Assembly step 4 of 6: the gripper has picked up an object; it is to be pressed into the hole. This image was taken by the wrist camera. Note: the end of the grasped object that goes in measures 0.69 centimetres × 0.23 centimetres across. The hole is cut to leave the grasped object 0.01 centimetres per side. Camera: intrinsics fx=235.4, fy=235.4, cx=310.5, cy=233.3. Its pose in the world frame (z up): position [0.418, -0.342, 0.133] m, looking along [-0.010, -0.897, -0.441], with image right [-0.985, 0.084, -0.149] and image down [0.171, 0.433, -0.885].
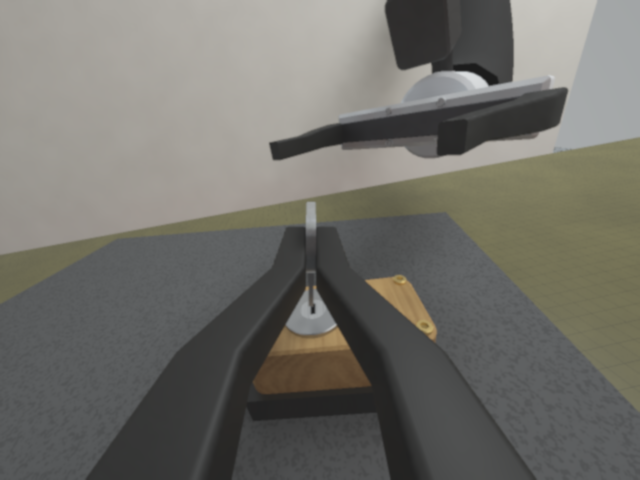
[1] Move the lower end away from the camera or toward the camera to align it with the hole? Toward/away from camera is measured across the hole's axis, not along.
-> Away
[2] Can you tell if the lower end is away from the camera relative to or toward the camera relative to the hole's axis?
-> Toward
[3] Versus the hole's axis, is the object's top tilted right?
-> Yes
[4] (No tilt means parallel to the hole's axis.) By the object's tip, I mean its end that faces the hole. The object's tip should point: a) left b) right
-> b
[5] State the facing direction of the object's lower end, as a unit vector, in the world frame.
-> [0.14, -0.07, -0.99]
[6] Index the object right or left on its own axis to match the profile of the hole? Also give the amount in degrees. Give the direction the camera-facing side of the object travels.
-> 0 degrees
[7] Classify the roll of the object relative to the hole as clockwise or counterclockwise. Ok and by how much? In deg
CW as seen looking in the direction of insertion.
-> 0 degrees
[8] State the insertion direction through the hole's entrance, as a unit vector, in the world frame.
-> [0.00, 0.00, -1.00]
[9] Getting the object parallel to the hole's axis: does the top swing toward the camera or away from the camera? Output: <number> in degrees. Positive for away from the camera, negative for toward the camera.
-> 4
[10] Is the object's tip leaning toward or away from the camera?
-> It's leaning away from the camera.
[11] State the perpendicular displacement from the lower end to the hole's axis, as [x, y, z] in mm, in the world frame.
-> [-0.4, -4.9, 0.0]
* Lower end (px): x=311, y=304
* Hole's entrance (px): x=313, y=308
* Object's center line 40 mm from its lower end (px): x=311, y=229
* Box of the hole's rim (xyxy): [310, 303, 315, 314]
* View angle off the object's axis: 44 degrees
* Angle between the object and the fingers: 90 degrees
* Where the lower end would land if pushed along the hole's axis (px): x=313, y=316
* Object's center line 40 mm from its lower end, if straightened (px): x=295, y=228
